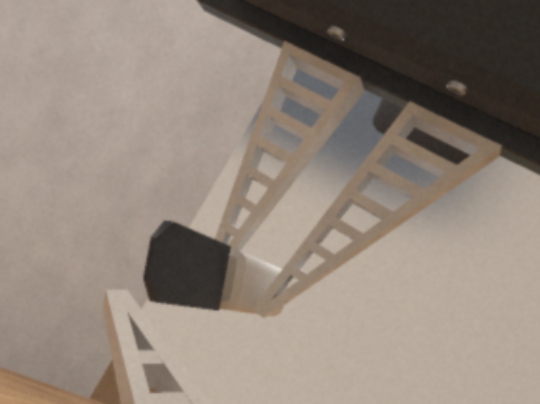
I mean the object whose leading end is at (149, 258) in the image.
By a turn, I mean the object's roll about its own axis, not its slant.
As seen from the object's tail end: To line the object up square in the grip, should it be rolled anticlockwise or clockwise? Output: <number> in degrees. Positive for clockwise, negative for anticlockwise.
-26
